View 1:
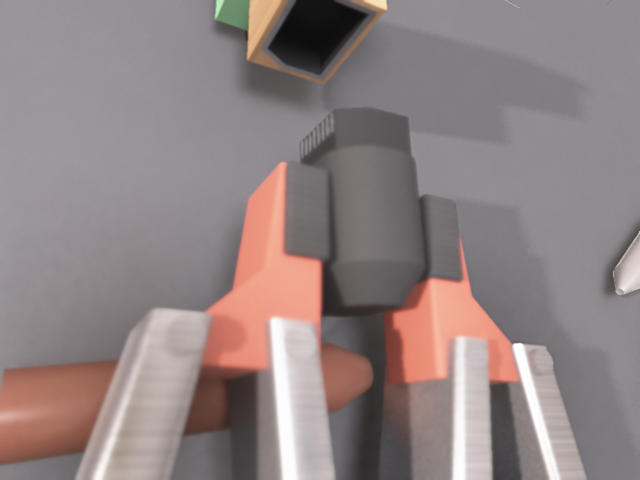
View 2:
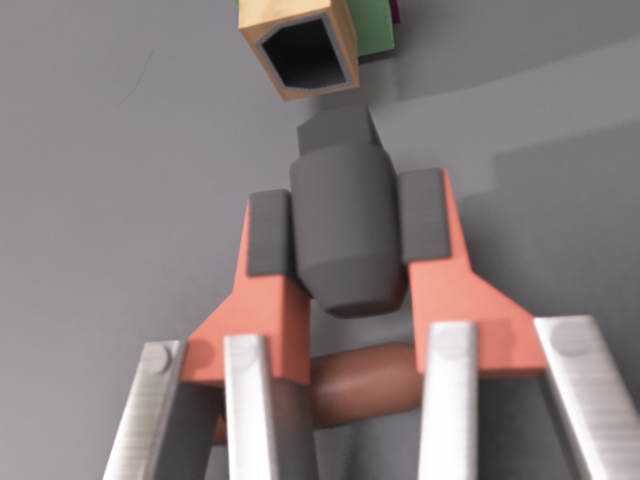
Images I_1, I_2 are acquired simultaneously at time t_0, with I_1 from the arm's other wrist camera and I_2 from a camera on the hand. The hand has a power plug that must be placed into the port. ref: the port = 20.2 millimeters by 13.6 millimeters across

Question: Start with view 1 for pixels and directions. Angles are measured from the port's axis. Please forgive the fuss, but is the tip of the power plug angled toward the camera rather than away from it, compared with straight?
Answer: Yes
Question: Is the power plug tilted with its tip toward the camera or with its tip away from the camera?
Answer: It's tilted 5° with its tip toward the camera.
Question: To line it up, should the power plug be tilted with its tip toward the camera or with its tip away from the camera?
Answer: Tilt it 5° with its tip away from the camera.
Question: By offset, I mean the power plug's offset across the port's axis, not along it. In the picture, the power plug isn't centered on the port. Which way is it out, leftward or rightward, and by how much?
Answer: Rightward, 6.4 mm
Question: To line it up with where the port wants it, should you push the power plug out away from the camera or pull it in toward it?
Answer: Pull in
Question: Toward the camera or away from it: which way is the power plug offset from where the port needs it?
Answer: Away
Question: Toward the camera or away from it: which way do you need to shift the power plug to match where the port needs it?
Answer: Toward
